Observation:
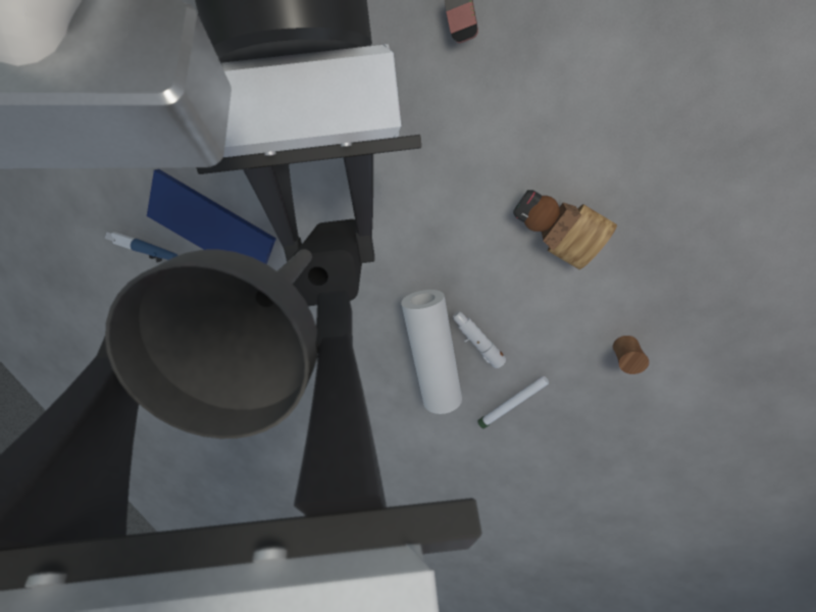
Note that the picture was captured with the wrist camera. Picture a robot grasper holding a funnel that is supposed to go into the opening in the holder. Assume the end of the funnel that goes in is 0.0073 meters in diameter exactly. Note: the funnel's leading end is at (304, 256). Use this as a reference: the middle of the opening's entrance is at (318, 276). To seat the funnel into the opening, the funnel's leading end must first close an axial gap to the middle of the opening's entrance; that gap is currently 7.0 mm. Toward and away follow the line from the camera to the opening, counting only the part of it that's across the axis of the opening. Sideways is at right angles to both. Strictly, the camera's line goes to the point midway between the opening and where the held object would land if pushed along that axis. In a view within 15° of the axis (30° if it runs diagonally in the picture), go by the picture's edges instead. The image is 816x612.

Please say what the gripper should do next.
Swing the funnel's rear end 4 degrees right and 3 degrees closer to the camera, pivoting on its leading end. Move the funnel 8.7 mm right and 7.4 mm farther from the camera. Then push it straight in.
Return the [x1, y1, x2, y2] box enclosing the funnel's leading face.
[297, 249, 311, 263]
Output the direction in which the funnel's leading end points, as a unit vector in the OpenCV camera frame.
[0.01, -0.37, 0.93]
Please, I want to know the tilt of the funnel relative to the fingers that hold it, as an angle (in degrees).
32 degrees
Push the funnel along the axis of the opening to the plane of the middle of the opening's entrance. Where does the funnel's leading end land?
(307, 251)
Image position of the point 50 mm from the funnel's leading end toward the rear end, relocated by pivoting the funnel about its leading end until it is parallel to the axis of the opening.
(275, 299)
